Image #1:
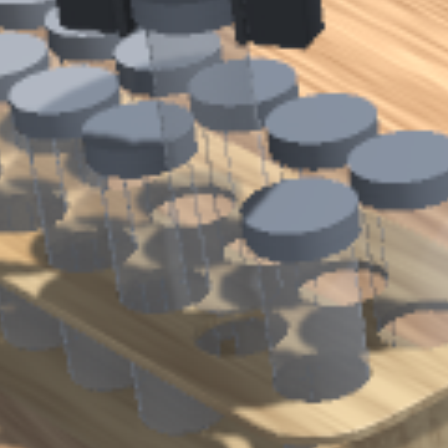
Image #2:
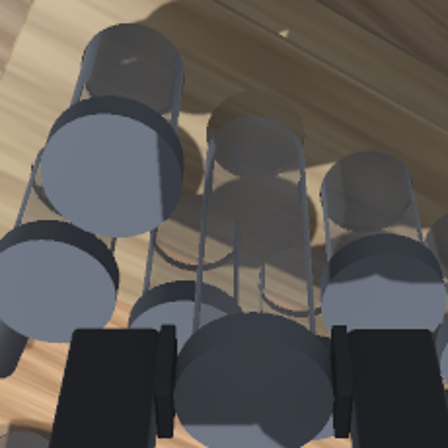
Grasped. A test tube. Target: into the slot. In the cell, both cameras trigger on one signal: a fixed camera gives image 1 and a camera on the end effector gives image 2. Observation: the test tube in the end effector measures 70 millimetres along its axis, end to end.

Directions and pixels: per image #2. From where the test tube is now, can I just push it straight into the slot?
Yes. It's lined up and straight, so slide it straight in.
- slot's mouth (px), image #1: (241, 331)
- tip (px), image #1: (235, 293)
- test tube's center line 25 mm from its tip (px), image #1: (219, 185)
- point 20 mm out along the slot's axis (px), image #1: (228, 246)
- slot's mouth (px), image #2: (255, 136)
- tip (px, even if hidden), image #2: (255, 158)
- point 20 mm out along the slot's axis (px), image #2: (255, 188)
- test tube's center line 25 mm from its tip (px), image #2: (254, 229)
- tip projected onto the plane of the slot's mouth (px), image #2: (255, 135)
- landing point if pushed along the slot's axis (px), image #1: (240, 332)
